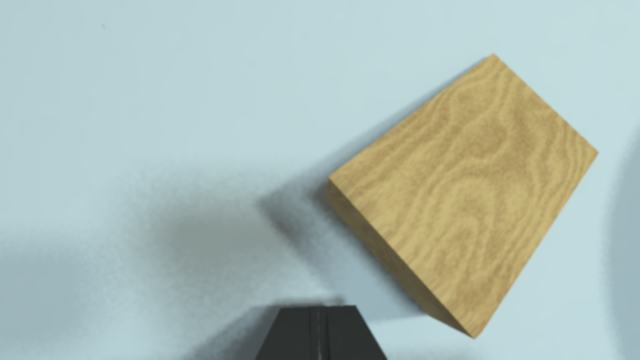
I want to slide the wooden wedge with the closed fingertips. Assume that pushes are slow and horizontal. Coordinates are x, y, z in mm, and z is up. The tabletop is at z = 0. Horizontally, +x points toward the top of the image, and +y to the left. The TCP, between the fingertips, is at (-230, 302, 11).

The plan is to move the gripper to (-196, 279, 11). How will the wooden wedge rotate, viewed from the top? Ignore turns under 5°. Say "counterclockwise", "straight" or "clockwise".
clockwise
